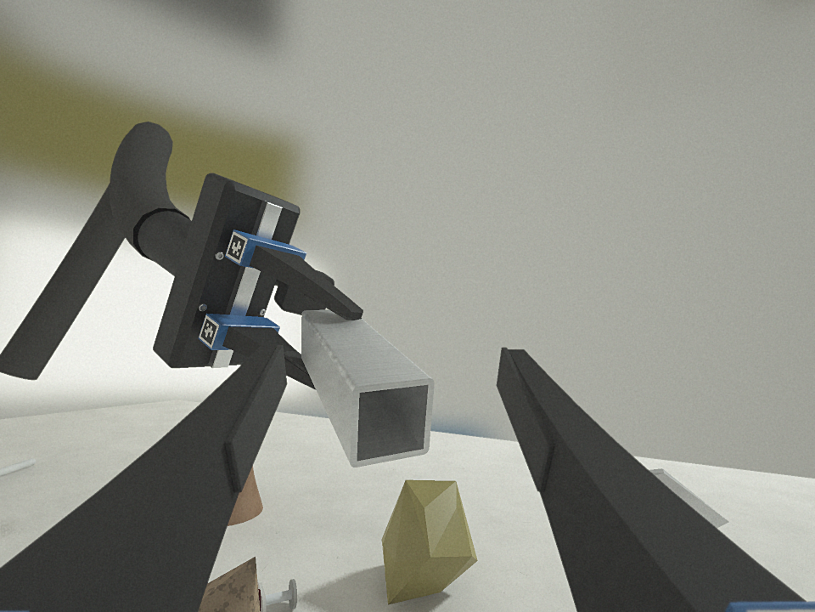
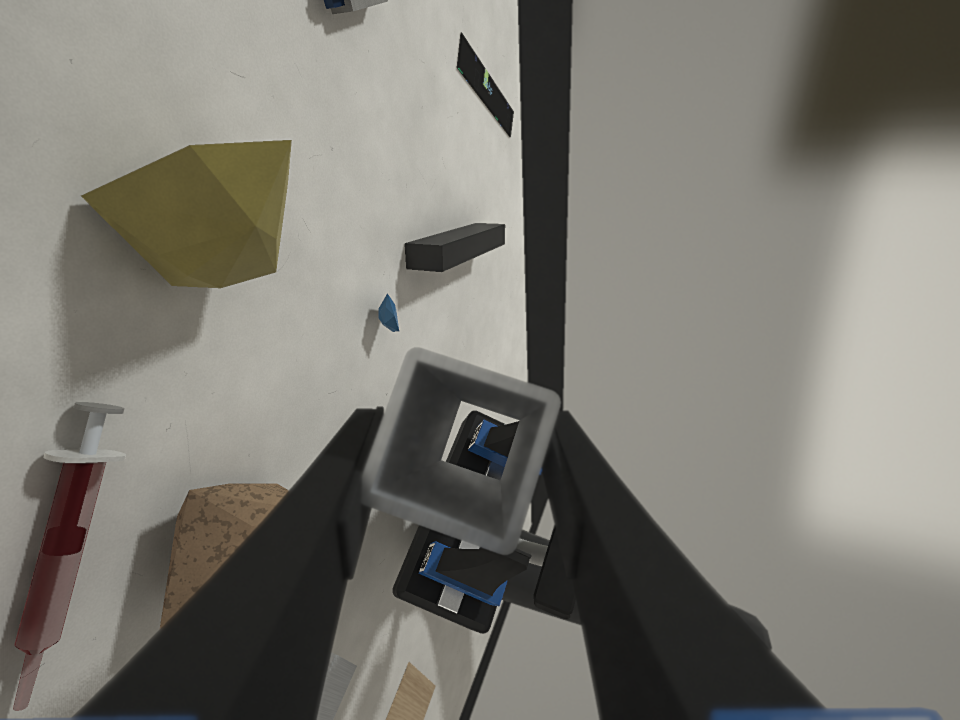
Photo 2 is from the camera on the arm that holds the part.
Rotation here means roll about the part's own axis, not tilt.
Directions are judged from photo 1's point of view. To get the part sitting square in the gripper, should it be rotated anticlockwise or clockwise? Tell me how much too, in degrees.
18.0° clockwise
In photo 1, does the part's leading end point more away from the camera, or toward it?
Toward
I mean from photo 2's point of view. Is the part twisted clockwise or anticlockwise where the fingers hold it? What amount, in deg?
18.0° clockwise
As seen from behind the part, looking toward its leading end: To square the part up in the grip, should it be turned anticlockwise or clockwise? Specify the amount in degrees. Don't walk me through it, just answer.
18.0° anticlockwise
